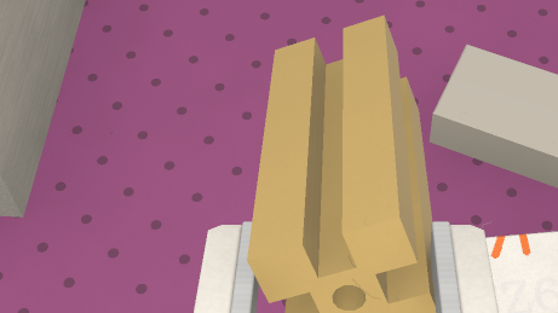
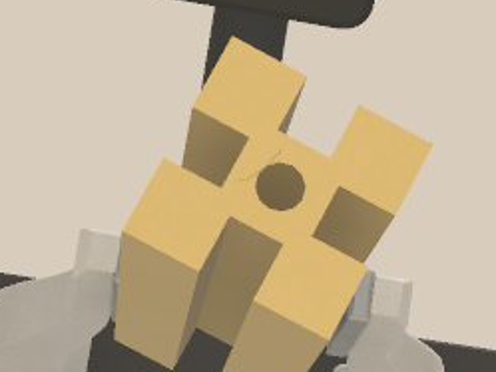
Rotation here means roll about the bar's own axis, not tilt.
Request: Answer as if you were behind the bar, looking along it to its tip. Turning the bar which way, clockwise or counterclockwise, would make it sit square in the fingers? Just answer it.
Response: Clockwise
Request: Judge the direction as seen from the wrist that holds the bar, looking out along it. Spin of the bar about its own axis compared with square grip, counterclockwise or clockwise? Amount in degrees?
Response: Counterclockwise, 19°
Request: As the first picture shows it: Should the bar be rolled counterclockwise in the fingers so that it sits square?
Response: No
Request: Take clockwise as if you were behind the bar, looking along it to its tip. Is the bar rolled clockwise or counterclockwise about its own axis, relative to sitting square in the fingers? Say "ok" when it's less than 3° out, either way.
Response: Counterclockwise
